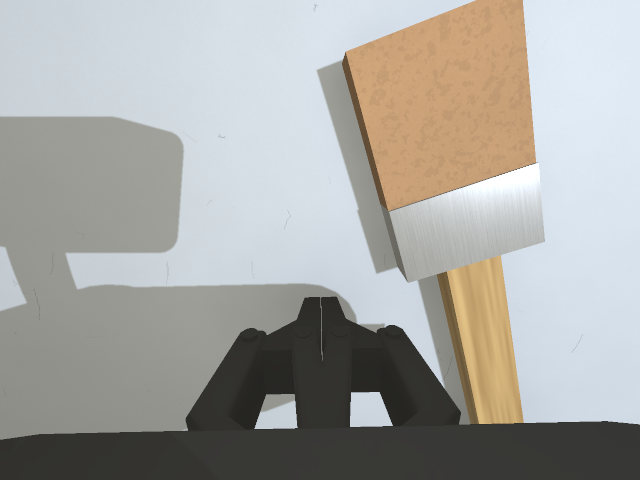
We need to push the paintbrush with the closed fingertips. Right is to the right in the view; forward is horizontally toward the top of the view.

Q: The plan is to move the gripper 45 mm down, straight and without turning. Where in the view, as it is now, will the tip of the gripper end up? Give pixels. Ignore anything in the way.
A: (320, 265)

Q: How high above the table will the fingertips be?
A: -38 mm

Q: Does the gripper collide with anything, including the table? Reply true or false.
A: true
